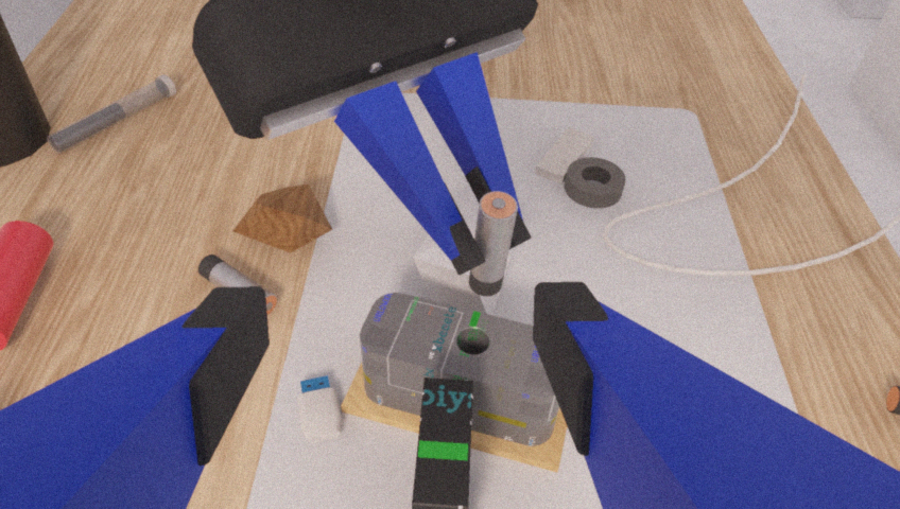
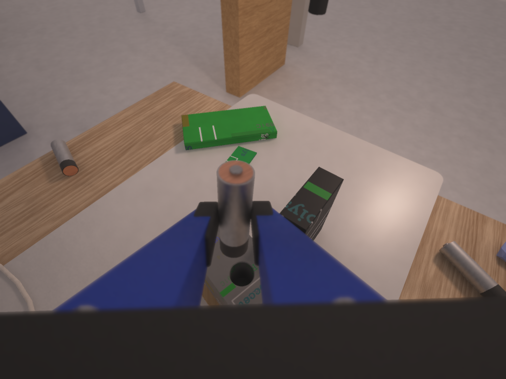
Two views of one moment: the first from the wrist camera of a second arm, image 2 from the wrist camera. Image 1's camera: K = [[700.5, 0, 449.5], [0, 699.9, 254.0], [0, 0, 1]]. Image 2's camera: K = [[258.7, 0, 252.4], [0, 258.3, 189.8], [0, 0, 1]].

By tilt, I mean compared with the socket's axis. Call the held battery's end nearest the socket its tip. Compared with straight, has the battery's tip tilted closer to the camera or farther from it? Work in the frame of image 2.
Closer to the camera.
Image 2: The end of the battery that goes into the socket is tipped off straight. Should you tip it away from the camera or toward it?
away
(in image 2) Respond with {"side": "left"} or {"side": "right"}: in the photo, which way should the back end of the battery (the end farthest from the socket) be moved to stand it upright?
{"side": "left"}
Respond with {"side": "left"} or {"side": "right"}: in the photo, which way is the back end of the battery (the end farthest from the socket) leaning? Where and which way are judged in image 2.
{"side": "right"}
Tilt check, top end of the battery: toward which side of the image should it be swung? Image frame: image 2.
Left
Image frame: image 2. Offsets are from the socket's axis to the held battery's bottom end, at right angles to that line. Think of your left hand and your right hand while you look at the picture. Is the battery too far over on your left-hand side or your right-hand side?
It's too far over on the left-hand side.
